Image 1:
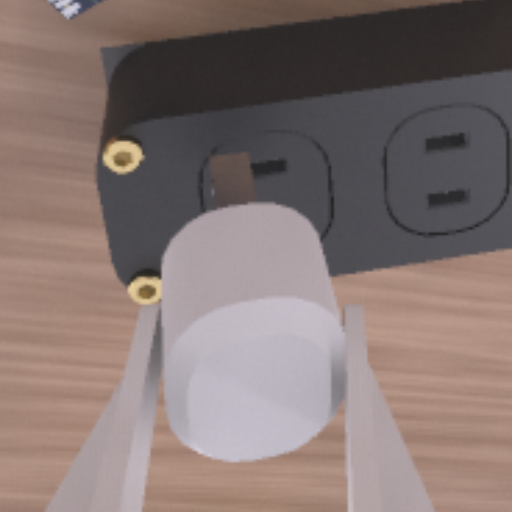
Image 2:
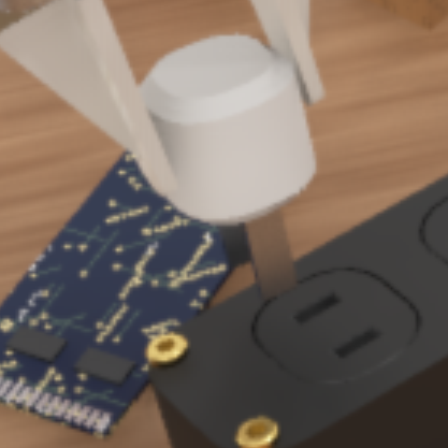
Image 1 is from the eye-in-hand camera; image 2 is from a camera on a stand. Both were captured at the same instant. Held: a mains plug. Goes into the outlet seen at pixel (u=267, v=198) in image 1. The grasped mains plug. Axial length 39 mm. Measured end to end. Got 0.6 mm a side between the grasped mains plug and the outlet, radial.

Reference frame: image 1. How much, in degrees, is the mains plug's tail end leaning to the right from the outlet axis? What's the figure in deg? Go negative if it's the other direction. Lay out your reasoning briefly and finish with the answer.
Tip at [230, 189]
30 mm back along its center line: [251, 336]
If it were straight, that would be at [238, 350]
The difference has a component of 14.6 px to the right
At about 7.53 px/mm, that's 14.6 / 7.53 = 1.9 mm
Its tail end leans asin(1.9 / 30) = 4° that way, so its tip points to the left
Answer: 4
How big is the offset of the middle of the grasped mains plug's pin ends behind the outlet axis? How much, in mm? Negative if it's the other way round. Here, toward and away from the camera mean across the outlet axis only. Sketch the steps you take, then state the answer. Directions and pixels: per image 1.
Image 1: tip at [230, 189], outlet at [267, 198]
Image 2: tip at [263, 278], outlet at [335, 324]
Let g be the gap along the axis, d the offset away from image 1's camera, and s the offset to the right in image 1
s ≈ -6.2 mm
In image 1 it looks -2.1 mm out along the axis: 0.68 g + 0.74 d + 0.02 s = -2.1
In image 2 it looks 10.5 mm out along the axis: 0.8 g - 0.56 d + 0.2 s = 10.5
Solving: g = 7.8 mm, d = -9.8 mm
Answer: -9.8
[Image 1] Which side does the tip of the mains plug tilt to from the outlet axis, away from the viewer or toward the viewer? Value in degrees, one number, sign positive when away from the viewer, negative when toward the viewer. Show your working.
Tip at [230, 189]
30 mm back along its center line: [251, 336]
If it were straight, that would be at [238, 350]
The difference has a component of 11.1 px toward the viewer
At about 5.56 px/mm, that's 11.1 / 5.56 = 2.0 mm
Its tail end leans asin(2.0 / 30) = 4° that way, so its tip points away from the viewer
Answer: 4
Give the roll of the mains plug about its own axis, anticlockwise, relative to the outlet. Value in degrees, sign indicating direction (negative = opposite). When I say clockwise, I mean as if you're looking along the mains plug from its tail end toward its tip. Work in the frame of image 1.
-4
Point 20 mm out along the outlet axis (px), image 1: [276, 290]
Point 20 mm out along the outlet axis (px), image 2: [308, 226]
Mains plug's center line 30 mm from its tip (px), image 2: [224, 118]
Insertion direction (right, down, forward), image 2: [0.19, 0.86, 0.47]
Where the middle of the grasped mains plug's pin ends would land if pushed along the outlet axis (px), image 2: [274, 315]
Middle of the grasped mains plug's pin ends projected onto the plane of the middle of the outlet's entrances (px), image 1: [228, 157]
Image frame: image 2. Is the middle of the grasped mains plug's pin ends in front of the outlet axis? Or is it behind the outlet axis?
Behind
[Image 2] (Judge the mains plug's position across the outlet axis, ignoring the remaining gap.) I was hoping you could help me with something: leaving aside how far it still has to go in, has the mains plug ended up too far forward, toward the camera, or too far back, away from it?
back
